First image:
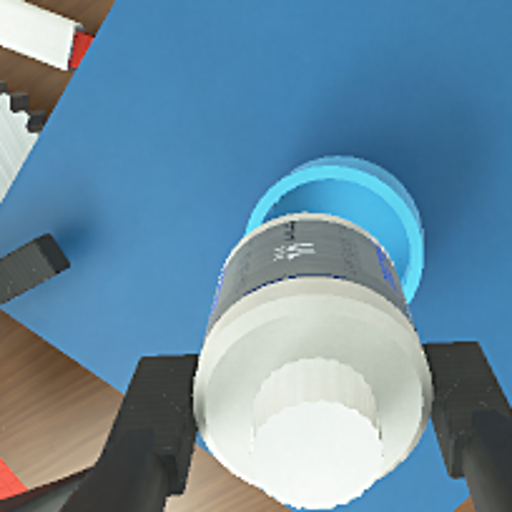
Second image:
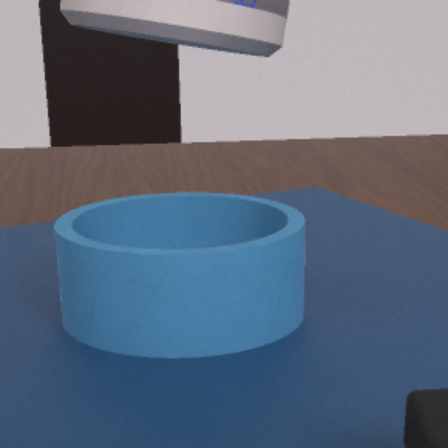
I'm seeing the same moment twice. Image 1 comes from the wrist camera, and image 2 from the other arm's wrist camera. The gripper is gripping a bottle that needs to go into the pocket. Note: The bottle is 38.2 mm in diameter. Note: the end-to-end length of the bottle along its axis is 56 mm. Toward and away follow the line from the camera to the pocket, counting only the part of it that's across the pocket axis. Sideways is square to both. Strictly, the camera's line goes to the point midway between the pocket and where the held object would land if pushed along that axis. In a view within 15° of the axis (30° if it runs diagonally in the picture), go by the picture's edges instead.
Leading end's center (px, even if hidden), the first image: (309, 296)
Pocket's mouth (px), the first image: (332, 257)
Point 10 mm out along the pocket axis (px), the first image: (327, 268)
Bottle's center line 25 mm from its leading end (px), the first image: (312, 353)
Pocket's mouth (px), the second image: (180, 219)
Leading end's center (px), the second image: (171, 41)
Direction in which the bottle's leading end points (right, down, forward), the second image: [-0.15, 0.95, 0.27]
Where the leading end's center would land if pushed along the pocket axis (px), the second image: (177, 221)
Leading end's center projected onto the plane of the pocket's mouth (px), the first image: (328, 257)
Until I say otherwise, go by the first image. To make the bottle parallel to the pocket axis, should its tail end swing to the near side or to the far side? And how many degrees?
1° to the near side
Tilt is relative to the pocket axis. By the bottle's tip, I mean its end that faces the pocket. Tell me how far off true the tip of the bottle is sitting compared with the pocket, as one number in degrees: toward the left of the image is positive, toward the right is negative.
11°
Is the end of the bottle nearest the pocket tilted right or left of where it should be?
left
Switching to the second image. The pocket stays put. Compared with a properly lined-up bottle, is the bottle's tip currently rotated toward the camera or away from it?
The tip is rotated 6° toward the camera.
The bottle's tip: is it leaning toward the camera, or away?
toward
